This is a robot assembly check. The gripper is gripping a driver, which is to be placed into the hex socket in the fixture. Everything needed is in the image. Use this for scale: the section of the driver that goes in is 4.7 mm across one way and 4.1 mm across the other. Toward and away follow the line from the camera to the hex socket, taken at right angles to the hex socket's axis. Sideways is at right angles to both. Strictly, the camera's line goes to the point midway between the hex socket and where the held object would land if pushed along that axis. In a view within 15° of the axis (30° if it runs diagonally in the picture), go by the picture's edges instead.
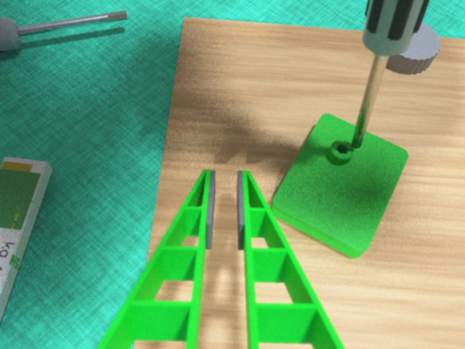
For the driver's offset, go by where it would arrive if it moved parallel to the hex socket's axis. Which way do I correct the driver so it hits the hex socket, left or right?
left
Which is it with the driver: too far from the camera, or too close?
Too far from the camera, 3.7 mm.
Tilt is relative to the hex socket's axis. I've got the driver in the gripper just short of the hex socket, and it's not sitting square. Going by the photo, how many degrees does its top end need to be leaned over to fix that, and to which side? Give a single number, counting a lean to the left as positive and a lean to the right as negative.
-8°
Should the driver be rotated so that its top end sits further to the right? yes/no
yes
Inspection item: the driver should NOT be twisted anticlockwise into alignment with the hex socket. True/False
True
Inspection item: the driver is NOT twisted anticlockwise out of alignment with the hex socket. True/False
False
